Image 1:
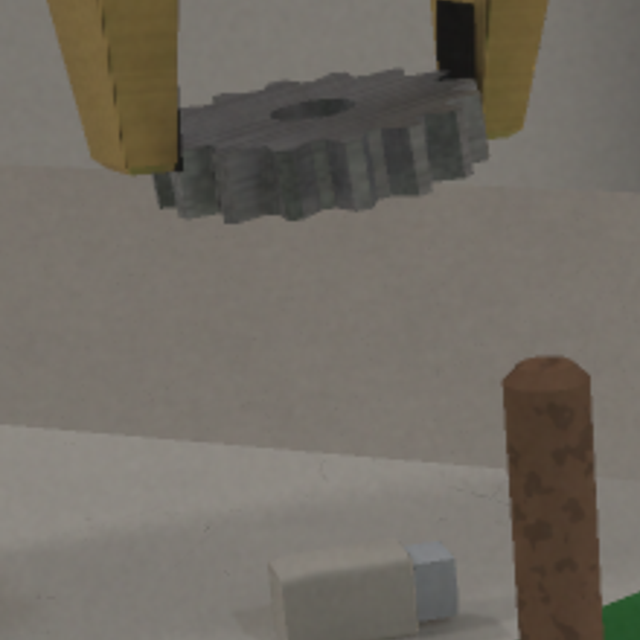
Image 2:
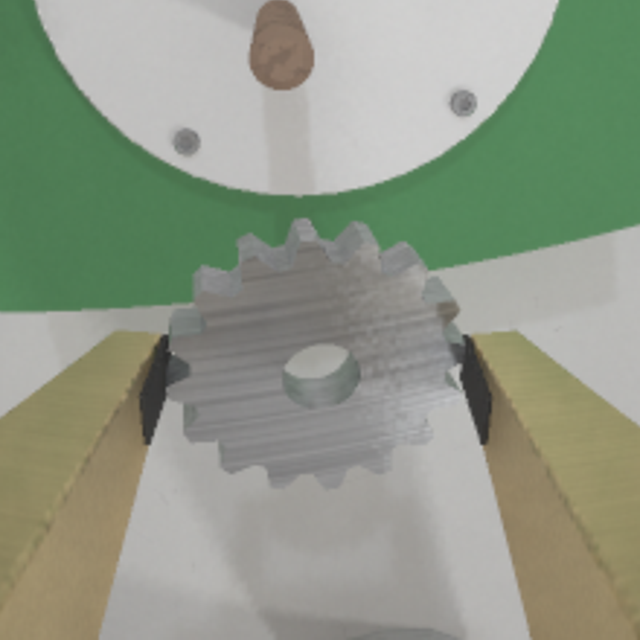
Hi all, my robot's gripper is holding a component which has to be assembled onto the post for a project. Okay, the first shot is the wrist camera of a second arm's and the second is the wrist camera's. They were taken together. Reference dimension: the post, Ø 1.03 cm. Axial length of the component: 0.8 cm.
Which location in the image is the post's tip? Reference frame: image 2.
[281, 60]
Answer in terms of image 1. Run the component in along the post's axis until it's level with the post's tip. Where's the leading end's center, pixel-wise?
[336, 308]
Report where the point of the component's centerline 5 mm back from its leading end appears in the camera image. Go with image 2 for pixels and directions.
[318, 365]
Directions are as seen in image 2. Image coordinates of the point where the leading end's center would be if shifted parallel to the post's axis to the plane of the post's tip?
[307, 298]
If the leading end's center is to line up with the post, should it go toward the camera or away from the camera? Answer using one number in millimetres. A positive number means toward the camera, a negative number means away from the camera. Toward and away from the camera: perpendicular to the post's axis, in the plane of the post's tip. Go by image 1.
32.1
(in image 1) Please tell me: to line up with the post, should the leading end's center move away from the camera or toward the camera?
Toward
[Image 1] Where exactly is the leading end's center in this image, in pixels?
[323, 175]
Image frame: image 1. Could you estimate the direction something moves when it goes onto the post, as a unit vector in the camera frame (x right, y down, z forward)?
[0.04, 0.92, 0.40]
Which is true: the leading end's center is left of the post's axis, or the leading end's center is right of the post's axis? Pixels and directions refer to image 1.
Left
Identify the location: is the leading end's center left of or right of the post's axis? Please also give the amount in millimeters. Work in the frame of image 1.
24.9 mm left
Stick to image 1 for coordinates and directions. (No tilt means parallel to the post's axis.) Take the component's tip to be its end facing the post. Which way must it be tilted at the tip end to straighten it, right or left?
left
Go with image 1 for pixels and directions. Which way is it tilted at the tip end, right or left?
right
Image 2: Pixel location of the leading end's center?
[312, 348]
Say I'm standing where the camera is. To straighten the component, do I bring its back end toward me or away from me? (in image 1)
Away
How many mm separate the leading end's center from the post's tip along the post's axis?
17.1 mm
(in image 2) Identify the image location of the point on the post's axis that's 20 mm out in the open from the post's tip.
[284, 83]
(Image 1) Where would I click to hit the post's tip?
[545, 363]
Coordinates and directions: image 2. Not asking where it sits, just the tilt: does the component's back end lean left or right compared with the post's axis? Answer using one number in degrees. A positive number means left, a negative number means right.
-5
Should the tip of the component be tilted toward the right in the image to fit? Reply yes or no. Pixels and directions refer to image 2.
yes
